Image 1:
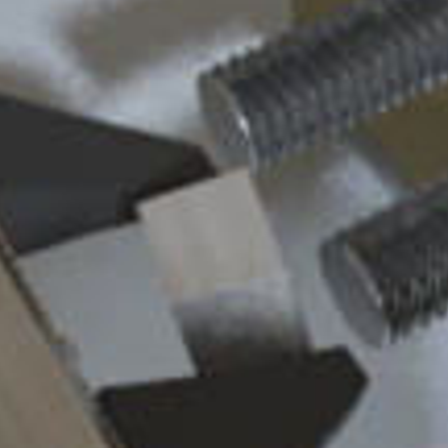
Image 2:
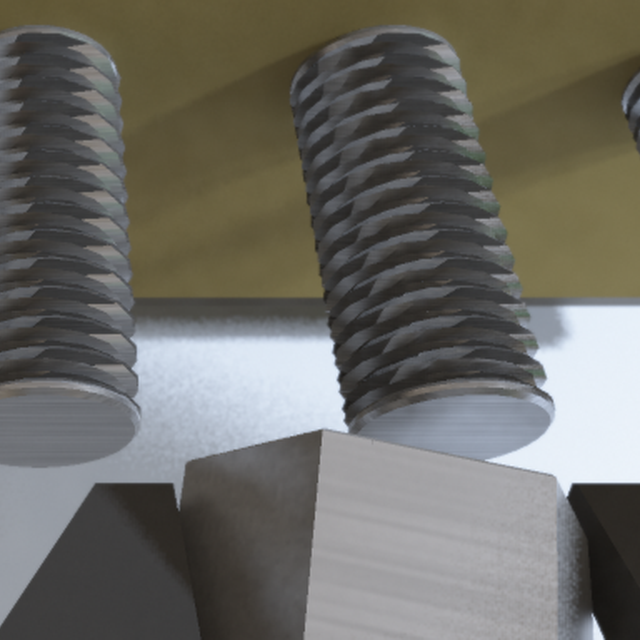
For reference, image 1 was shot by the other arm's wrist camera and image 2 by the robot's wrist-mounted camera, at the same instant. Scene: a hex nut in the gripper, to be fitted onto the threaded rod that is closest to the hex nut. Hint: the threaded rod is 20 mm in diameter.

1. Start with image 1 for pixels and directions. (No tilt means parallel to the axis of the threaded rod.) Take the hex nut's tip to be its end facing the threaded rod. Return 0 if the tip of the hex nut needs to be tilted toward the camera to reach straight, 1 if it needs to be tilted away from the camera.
1

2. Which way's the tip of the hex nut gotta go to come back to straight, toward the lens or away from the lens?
Away

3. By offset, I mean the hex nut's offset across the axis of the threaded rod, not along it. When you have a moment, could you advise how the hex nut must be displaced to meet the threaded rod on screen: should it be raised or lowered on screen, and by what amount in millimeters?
Lowered, 7.7 mm

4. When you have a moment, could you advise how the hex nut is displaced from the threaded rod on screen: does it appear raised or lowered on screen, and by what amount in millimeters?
Raised, 7.7 mm

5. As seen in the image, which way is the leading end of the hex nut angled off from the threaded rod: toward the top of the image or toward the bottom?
bottom

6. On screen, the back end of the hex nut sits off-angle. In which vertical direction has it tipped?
Up

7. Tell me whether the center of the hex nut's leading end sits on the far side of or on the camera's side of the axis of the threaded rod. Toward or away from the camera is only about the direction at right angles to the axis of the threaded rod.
far side
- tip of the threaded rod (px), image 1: [349, 295]
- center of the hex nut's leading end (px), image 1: [281, 274]
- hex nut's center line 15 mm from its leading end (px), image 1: [187, 307]
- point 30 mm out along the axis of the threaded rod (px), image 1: [174, 388]
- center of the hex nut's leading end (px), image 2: [384, 500]
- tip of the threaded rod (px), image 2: [450, 433]
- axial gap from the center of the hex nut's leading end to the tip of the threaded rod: 7.1 mm
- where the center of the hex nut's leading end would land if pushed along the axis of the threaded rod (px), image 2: [371, 427]
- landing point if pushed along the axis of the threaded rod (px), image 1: [321, 253]
